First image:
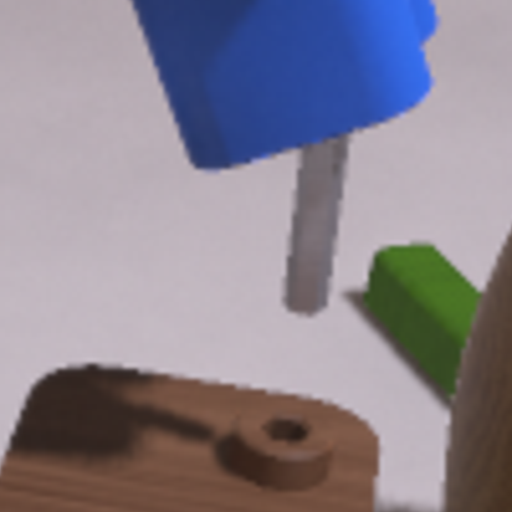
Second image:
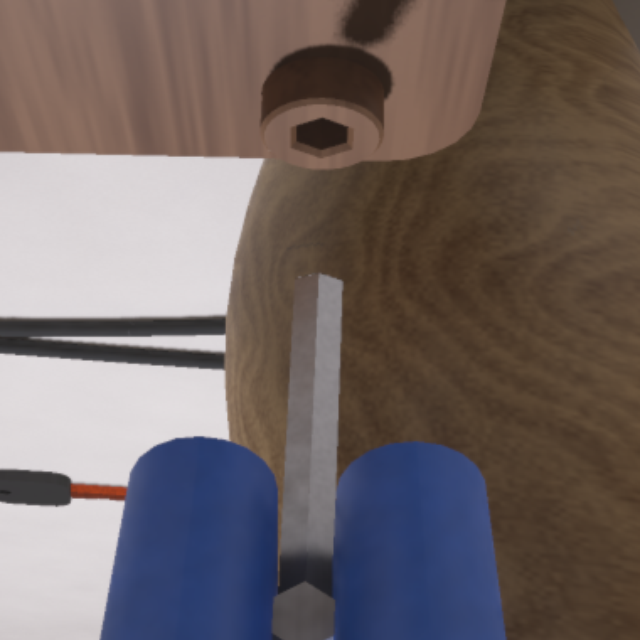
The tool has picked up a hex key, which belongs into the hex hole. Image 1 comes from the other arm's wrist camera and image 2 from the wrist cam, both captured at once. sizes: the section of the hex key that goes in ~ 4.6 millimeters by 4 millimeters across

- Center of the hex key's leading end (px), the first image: (304, 307)
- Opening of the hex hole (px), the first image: (285, 427)
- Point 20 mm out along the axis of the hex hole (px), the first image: (318, 266)
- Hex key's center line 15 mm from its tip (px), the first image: (320, 177)
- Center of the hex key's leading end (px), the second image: (318, 284)
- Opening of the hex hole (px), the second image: (321, 138)
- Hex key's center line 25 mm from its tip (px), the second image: (306, 569)
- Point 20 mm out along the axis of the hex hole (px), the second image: (317, 339)
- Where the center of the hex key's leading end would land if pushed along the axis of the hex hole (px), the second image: (321, 134)
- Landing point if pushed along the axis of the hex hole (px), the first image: (280, 426)

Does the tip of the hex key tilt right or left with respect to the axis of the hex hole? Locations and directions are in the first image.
Right

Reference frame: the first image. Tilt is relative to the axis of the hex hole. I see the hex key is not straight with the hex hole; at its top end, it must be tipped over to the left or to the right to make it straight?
It must be tipped to the right.
